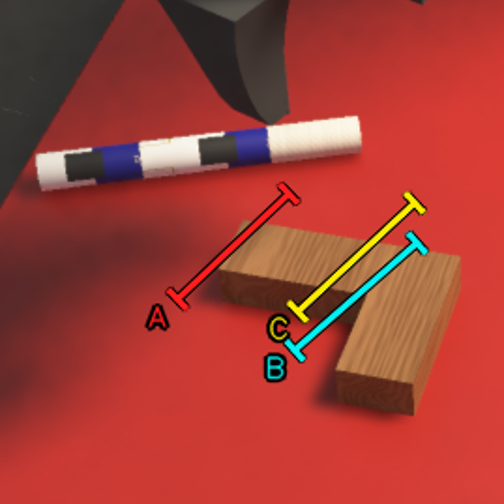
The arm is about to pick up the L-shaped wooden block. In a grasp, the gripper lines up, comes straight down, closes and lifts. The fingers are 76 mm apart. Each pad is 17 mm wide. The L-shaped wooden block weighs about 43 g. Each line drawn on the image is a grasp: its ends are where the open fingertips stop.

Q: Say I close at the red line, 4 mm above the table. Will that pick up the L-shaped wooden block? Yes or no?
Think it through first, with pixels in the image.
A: Open fingertips: (177, 299) and (288, 193)
Way in: clear.
The fingers overlap it by 14 mm from their tips.
They only catch its edge, so the first finger pushes it aside.
Answer: No
